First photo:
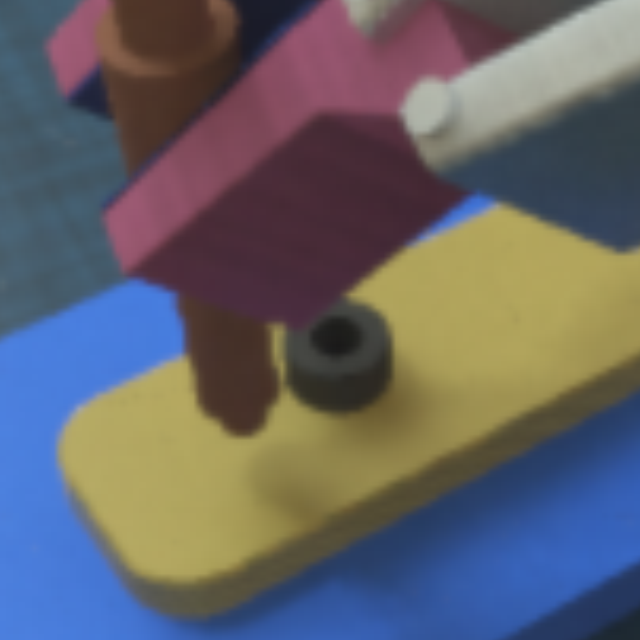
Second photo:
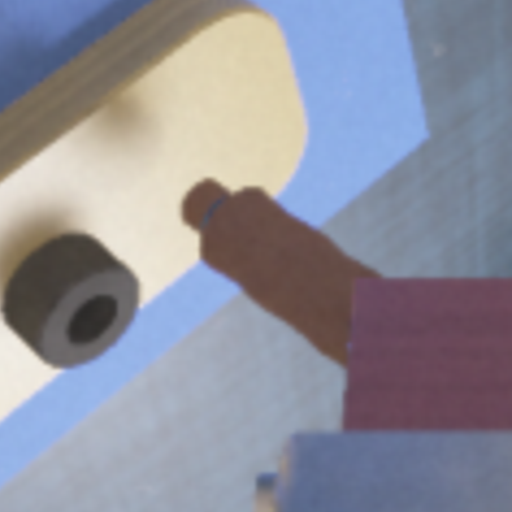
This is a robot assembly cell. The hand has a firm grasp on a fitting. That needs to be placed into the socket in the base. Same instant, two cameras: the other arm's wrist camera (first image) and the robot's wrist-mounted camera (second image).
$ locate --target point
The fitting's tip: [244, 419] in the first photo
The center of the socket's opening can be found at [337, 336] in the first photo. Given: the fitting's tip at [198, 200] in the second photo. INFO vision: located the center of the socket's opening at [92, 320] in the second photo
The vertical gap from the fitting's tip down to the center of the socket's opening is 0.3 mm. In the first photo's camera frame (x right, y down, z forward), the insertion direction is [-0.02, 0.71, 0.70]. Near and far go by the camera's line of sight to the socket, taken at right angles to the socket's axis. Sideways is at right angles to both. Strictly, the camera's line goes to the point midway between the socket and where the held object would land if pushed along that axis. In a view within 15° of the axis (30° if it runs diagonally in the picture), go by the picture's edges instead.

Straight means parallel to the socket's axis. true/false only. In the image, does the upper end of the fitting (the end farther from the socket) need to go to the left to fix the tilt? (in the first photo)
false
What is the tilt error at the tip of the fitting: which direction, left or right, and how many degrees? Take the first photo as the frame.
Right, 4°
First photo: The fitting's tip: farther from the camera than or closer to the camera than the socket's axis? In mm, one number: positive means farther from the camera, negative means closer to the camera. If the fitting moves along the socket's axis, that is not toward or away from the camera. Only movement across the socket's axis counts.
-10.7
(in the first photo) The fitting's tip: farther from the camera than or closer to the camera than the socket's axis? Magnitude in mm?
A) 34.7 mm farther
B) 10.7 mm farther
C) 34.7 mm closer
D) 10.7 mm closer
D
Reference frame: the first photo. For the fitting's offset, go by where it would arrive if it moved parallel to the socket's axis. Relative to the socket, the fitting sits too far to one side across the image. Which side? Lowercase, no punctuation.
left
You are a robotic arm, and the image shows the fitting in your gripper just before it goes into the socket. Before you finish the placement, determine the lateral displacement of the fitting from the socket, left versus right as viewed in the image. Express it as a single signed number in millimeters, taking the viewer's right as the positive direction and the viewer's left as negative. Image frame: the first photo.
-10.4 mm
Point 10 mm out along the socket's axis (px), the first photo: [334, 274]
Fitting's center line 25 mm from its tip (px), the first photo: [212, 260]
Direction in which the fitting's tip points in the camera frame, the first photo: [0.05, 0.69, 0.72]
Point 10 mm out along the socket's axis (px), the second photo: [157, 382]
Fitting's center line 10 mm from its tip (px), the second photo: [272, 255]
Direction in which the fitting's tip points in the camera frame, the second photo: [-0.74, -0.53, 0.41]
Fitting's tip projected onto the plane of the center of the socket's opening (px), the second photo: [197, 199]
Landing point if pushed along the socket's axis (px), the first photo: [244, 420]
